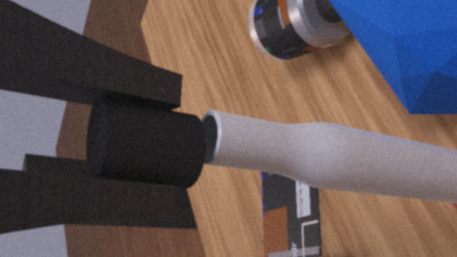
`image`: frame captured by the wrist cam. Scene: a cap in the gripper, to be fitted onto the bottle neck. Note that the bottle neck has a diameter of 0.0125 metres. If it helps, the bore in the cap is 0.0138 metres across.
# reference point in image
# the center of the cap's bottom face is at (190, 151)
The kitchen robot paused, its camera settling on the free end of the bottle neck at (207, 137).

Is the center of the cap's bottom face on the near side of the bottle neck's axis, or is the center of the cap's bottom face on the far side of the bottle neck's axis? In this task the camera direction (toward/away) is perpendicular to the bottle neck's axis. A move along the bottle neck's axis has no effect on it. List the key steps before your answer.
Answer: Leading end at (190, 151), bottle neck at (207, 137)
Gap along the axis ≈ 2.9 mm
Pushed straight on, it lands at (201, 153)
Its miss has a component of 3.7 px to the far side
Scale that way ≈ 1.85 px/mm
Offset = 3.7 / 1.85 = 2.0 mm
=> Far side
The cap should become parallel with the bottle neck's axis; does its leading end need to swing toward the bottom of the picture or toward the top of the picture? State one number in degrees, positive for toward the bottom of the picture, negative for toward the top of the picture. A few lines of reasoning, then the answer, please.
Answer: Leading end at (190, 151)
20 mm back along its center line: (100, 139)
If it were straight, that would be at (100, 139)
The difference has a component of 0.0 px toward the top of the picture
At about 4.9 px/mm, that's 0.0 / 4.9 = 0.0 mm
Its tail end leans asin(0.0 / 20) = 0° that way
=> 0
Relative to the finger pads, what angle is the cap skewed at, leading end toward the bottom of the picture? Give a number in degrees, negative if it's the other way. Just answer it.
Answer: 0
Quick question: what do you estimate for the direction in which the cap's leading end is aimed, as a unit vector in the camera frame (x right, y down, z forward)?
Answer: [0.82, 0.03, 0.57]
